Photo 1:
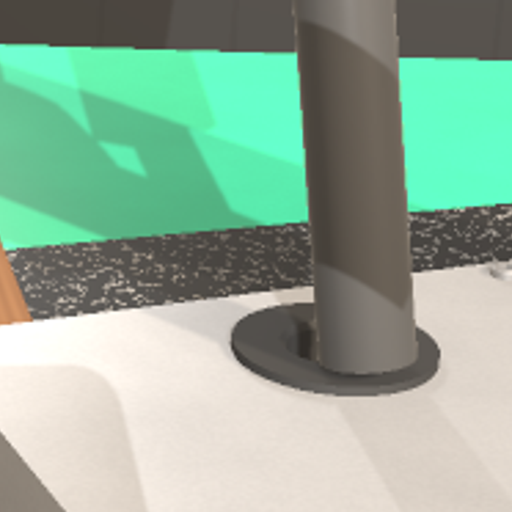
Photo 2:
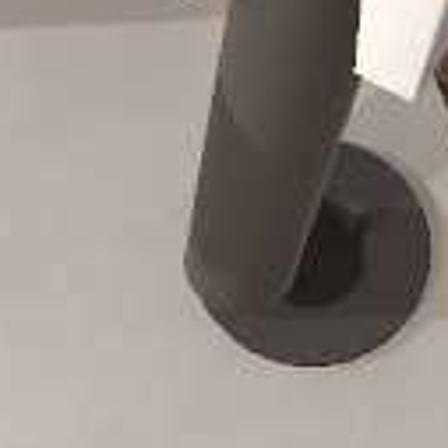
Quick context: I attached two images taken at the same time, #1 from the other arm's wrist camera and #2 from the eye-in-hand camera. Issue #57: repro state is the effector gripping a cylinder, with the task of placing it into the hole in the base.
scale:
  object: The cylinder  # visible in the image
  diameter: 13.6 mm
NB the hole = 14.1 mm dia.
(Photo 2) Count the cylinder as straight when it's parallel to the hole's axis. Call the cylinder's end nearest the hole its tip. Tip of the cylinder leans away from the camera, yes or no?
No
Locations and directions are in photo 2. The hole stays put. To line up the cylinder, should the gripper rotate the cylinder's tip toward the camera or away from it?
Rotate the tip 6.8° away from the camera.
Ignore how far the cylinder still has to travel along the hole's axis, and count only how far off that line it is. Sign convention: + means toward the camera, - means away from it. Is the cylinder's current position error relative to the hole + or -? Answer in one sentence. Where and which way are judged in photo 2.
The error is +.
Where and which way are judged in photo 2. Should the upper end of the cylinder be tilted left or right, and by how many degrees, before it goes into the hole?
Left, 8.3 degrees
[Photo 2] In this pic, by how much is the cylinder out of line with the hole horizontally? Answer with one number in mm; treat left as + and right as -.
+8.8 mm
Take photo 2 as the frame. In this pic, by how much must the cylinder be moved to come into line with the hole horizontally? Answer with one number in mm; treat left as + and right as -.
-8.8 mm
